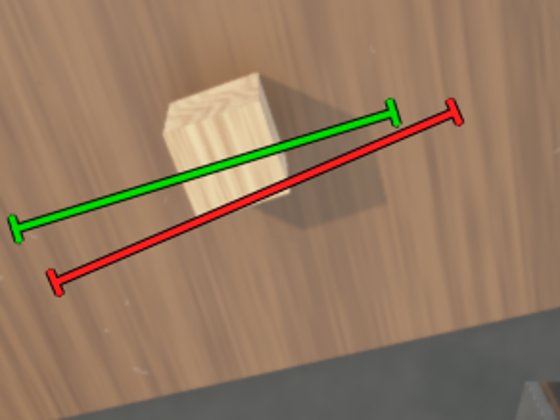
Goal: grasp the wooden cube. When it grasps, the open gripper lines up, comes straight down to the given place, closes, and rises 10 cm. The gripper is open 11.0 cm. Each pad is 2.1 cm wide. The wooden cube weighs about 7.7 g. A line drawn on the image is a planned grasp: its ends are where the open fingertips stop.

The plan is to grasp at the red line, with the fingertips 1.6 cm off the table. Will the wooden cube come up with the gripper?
Yes.
